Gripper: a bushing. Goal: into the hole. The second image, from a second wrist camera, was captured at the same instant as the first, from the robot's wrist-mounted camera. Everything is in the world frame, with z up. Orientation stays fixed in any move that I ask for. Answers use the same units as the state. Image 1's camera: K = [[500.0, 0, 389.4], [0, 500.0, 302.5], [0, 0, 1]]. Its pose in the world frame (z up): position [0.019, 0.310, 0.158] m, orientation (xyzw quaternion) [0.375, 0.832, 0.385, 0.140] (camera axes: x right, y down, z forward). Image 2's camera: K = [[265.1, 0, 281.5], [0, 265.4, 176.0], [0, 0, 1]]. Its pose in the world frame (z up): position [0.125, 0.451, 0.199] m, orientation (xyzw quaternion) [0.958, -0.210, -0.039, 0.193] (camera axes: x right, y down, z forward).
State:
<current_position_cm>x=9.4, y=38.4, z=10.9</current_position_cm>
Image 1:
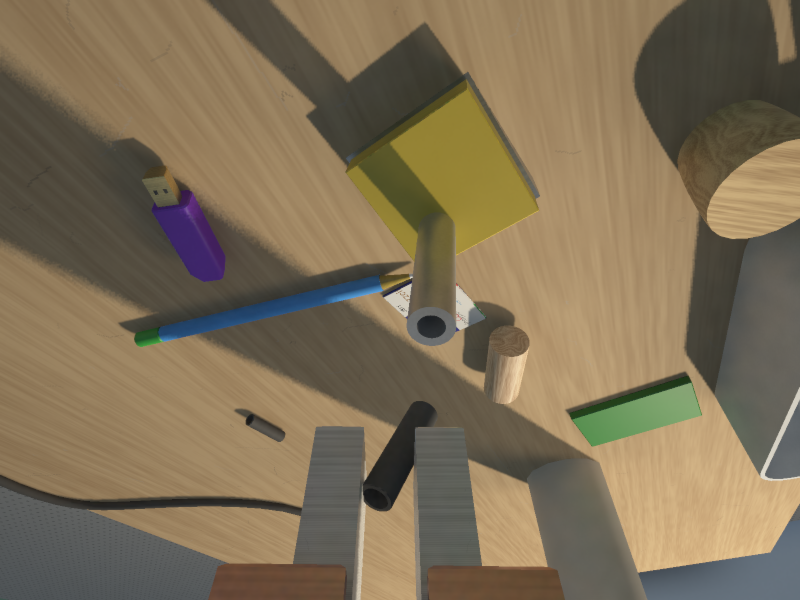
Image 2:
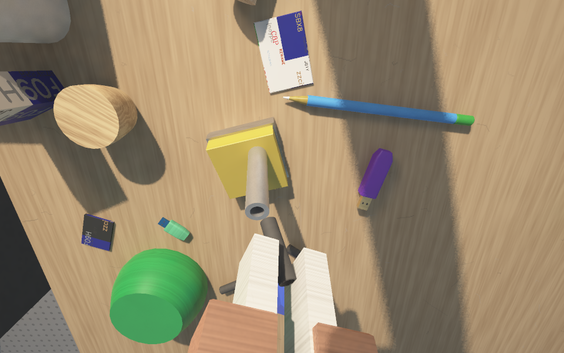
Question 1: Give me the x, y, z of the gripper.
x=9.4, y=38.4, z=10.9
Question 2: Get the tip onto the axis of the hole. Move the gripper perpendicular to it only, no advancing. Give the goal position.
x=8.4, y=37.6, z=10.6
